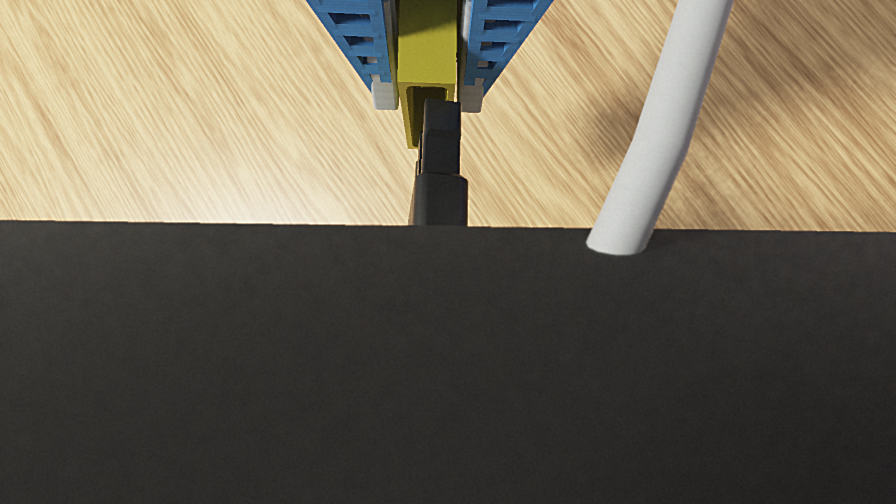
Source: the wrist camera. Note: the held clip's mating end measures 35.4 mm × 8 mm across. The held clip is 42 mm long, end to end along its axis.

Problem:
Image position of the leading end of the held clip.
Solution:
[435, 138]
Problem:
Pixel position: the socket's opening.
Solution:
[427, 122]
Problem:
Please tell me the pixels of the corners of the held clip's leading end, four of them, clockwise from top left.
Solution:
[425, 98], [461, 102], [442, 168], [415, 166]
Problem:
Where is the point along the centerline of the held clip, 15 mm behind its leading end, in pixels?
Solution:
[433, 193]
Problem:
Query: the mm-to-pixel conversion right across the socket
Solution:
3.9
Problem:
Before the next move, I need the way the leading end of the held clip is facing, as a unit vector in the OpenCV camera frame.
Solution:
[0.02, -0.96, 0.27]
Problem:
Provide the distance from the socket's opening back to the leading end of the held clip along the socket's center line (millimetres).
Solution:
5
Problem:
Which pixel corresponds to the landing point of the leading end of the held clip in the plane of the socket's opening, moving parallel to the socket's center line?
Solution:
[435, 121]
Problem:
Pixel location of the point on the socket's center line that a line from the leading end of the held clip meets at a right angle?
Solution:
[427, 139]
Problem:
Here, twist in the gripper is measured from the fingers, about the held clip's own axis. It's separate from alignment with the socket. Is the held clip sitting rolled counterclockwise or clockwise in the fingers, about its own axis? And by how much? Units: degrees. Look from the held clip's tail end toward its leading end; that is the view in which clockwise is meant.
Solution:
5.9° clockwise
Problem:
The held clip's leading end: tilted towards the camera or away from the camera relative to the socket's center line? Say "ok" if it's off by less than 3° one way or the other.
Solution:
away
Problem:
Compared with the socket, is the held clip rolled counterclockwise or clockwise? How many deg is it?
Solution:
5.7° clockwise
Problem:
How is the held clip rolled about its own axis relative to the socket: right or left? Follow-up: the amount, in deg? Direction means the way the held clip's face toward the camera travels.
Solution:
5.7° right
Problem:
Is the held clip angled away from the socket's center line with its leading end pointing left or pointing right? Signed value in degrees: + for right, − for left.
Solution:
+1.0
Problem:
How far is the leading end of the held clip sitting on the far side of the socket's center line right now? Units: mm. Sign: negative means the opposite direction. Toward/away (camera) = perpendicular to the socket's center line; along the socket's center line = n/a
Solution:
-1
